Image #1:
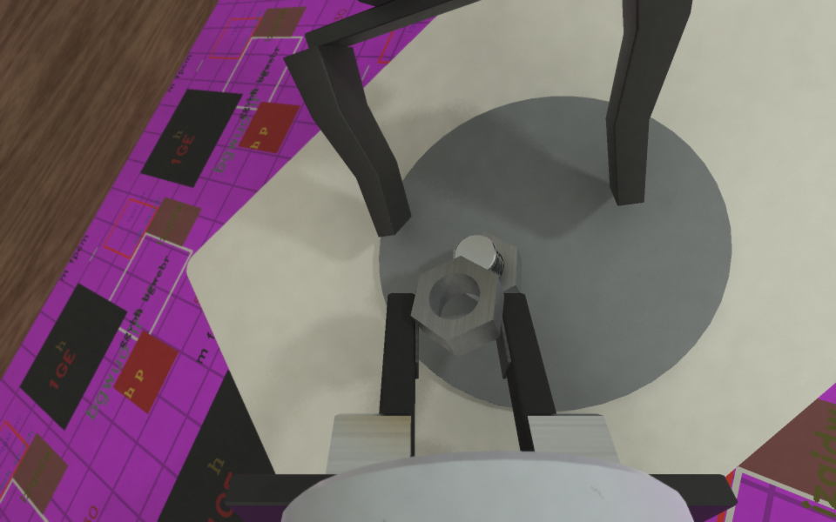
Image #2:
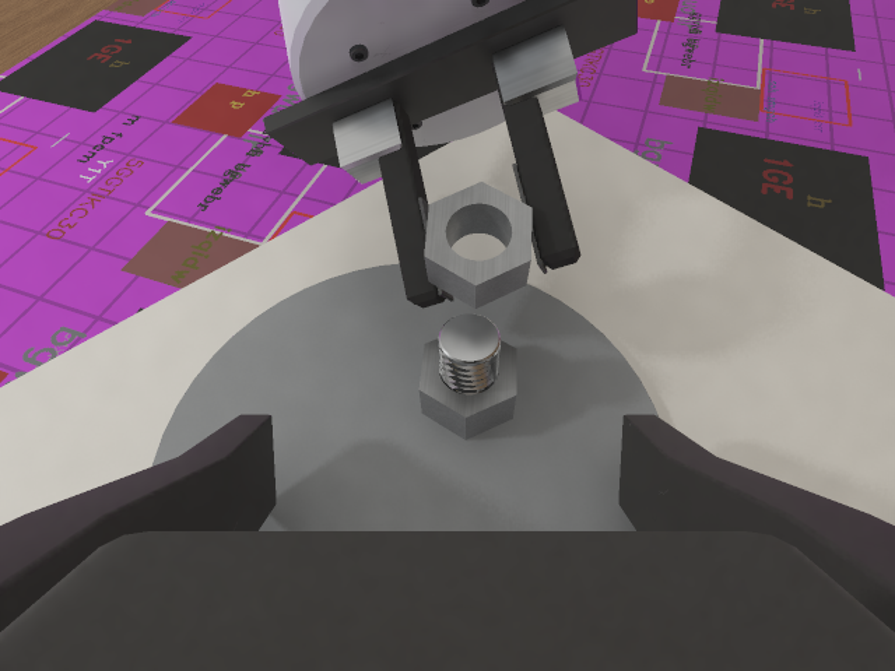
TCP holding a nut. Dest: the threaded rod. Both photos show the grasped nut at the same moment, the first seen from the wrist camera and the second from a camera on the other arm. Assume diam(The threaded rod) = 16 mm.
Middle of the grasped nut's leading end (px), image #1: (463, 314)
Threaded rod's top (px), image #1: (474, 253)
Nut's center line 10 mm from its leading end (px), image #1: (456, 301)
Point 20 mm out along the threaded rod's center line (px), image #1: (459, 232)
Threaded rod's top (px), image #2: (469, 336)
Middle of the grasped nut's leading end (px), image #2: (478, 259)
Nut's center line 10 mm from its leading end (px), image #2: (478, 239)
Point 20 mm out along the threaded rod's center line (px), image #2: (470, 283)
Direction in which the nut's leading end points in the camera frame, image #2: [0.05, 0.37, 0.93]
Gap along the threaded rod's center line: 3.8 mm
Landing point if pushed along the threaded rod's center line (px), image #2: (478, 268)
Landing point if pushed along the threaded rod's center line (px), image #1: (466, 317)
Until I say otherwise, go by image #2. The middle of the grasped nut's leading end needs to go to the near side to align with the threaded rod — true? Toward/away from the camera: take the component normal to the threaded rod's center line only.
Yes
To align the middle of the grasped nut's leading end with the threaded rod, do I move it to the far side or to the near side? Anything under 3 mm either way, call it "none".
Near side
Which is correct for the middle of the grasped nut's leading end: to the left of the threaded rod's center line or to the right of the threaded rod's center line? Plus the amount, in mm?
1.8 mm right
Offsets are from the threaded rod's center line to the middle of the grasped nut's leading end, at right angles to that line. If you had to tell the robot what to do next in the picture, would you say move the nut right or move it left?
I'd say move it left.
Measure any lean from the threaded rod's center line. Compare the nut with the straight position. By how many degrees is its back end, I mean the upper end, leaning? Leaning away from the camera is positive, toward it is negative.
-14.4°
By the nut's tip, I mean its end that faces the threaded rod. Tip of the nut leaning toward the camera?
No
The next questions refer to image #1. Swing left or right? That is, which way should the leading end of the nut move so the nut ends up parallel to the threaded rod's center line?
Right
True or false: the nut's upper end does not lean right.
false
